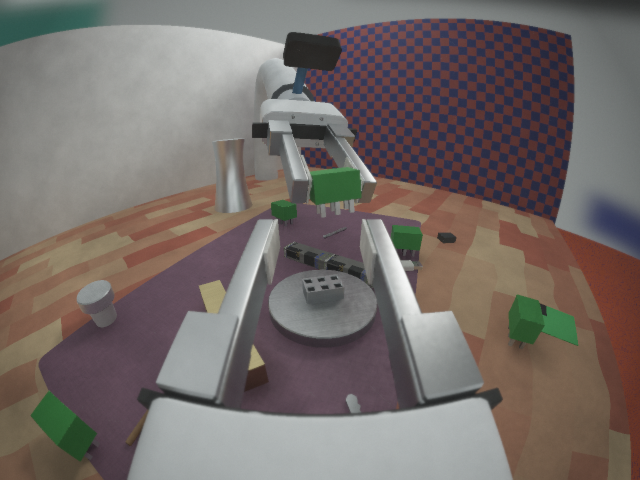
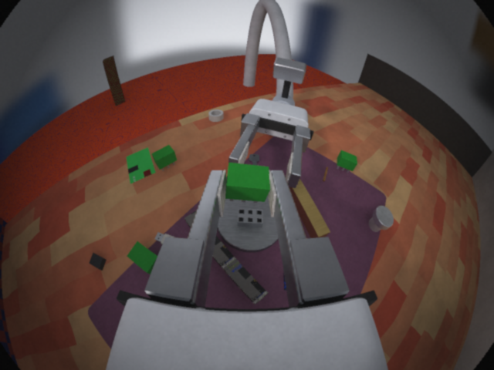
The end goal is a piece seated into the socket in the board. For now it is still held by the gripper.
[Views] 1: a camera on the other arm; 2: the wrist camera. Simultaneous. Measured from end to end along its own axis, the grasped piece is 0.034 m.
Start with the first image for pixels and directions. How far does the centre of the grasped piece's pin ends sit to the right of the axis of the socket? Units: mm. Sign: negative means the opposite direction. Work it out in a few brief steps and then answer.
Lower end at [335, 212], socket at [323, 282]
Gap along the axis ≈ 60.9 mm
Pushed straight in, it lands at [332, 275]
Its miss has a component of 9.3 px to the right
Scale that way ≈ 1.11 px/mm
Offset = 9.3 / 1.11 = 8.4 mm
=> +8.4
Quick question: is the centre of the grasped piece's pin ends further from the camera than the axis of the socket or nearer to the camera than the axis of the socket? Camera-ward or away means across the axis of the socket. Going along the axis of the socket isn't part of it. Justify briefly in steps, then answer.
The first image: lower end at [335, 212], socket at [323, 282]
The second image: lower end at [243, 195], socket at [250, 215]
Let g be the gap along the axis, d the offset away from the first image's camera, and s the offset to the right in the first image
s ≈ 8.4 mm
In the first image it looks 57.4 mm out along the axis: 0.82 g + 0.57 d - 0.01 s = 57.4
In the second image it looks 19.2 mm out along the axis: 0.48 g - 0.86 d + 0.14 s = 19.2
Solving: g = 61.0 mm, d = 13.1 mm
=> Further
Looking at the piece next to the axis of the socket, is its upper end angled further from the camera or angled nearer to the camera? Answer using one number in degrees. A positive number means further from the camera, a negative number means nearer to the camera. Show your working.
If it were straight, the piece would be seen about 71° from end-on
It's seen about 73° from end-on
Its upper end leans 73 - 71 = 2° further from the camera, so its lower end points nearer to the camera
=> +2
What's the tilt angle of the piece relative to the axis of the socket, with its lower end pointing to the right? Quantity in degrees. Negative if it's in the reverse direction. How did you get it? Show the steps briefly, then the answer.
Lower end at [335, 212]
30 mm back along its center line: [332, 176]
If it were straight, that would be at [336, 176]
The difference has a component of 4.2 px to the left
At about 1.27 px/mm, that's 4.2 / 1.27 = 3.3 mm
Its upper end leans asin(3.3 / 30) = 6° that way, so its lower end points to the right
=> +6
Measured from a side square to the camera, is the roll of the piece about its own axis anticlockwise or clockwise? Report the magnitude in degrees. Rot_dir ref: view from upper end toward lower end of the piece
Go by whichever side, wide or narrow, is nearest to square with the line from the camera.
Anticlockwise, 17°
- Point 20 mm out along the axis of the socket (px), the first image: [323, 263]
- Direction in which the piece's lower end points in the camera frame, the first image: [0.10, 0.92, 0.38]
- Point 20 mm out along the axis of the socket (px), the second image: [251, 208]
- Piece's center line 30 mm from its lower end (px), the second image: [248, 178]
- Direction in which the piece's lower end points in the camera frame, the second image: [-0.15, 0.55, 0.82]
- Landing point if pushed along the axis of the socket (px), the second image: [241, 221]
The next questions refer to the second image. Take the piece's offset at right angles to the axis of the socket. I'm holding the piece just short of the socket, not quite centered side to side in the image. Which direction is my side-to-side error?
Leftward.
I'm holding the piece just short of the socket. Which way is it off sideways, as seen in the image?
Left.
